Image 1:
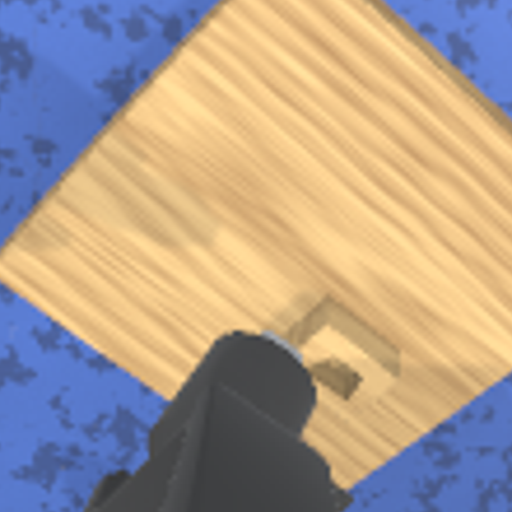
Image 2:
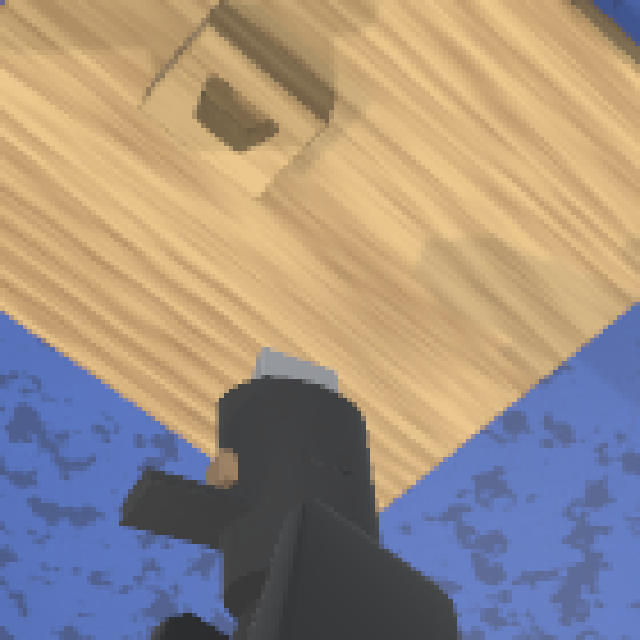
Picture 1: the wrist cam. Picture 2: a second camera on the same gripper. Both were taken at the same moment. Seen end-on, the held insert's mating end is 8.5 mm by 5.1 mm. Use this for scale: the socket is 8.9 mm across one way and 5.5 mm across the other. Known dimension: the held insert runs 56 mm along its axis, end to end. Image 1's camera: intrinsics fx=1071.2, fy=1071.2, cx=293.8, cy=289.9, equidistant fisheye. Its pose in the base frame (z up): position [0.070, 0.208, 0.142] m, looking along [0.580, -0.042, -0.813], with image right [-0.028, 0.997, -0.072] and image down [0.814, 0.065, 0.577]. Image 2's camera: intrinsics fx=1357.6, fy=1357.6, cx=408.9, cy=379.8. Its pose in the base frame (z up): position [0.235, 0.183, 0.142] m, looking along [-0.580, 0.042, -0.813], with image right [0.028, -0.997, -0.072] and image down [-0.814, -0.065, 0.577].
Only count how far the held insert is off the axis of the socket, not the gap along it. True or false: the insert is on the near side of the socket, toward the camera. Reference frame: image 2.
False
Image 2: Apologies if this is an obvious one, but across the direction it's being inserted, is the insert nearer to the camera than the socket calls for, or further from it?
further
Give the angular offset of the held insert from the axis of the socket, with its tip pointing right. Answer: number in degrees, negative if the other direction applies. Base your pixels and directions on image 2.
-14
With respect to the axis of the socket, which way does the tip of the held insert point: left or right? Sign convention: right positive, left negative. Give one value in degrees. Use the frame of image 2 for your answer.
-14
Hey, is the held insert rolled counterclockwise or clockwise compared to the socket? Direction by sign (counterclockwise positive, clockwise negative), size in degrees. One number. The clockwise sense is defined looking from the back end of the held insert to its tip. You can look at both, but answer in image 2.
11
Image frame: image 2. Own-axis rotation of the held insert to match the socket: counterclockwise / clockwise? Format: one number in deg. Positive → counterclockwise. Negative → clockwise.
-11
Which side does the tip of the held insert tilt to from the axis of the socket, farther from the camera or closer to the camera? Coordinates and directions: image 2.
Closer
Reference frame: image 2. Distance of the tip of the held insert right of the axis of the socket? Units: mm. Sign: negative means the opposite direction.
13.2
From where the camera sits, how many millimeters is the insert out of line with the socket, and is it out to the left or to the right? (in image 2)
13.2 mm, to the right
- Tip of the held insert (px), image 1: (276, 354)
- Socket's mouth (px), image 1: (337, 376)
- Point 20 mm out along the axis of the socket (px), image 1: (331, 468)
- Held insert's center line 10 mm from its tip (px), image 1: (254, 391)
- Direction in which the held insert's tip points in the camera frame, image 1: [0.26, -0.40, 0.88]
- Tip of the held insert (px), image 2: (288, 374)
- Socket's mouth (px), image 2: (231, 118)
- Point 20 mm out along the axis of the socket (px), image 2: (192, 212)
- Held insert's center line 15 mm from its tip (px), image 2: (298, 491)
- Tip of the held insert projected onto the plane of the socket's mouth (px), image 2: (313, 278)
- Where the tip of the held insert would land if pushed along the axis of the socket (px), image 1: (287, 274)
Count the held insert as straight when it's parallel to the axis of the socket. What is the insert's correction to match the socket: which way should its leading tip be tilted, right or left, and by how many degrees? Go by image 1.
Left, 12 degrees
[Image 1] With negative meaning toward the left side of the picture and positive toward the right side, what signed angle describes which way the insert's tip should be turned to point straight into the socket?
-12°
